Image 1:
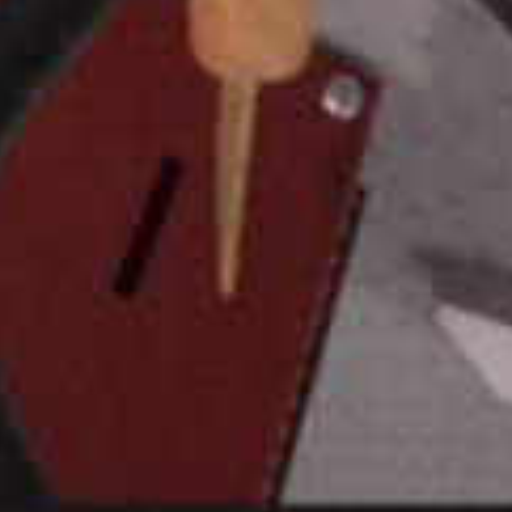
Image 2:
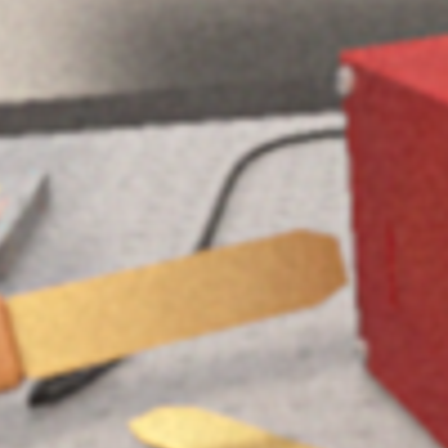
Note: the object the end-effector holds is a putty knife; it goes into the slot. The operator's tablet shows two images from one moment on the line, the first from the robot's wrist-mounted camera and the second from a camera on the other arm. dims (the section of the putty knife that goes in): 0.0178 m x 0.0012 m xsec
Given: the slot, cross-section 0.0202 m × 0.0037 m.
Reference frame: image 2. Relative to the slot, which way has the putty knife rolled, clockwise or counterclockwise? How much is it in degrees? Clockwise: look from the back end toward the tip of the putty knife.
Counterclockwise, 25°
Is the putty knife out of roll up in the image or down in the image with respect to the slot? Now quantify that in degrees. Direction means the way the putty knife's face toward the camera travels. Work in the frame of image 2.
Up, 25°
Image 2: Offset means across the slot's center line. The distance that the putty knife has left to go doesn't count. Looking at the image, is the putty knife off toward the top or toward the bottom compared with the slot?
It's off toward the top of the image.
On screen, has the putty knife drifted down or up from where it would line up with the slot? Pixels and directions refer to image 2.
Up
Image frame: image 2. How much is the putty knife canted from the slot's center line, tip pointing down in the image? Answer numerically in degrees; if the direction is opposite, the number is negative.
-3
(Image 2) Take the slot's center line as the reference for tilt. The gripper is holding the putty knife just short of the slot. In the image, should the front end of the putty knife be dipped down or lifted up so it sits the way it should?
down
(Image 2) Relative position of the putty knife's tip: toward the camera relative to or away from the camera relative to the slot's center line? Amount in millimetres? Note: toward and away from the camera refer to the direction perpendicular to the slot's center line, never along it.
Away, 11 mm
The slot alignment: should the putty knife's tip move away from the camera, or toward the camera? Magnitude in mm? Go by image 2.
Toward, 11 mm
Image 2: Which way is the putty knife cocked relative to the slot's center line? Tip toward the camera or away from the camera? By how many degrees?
Toward, 1°
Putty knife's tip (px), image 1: [221, 239]
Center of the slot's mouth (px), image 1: [149, 224]
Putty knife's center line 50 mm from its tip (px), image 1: [236, 86]
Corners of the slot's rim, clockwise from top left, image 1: [166, 150], [187, 161], [132, 303], [109, 291]
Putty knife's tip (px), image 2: [343, 259]
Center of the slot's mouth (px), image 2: [391, 263]
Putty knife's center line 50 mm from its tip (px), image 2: [127, 312]
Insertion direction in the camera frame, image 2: [0.96, -0.20, 0.19]
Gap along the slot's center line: 7 mm
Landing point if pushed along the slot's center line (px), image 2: [373, 253]
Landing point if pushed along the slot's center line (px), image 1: [220, 253]
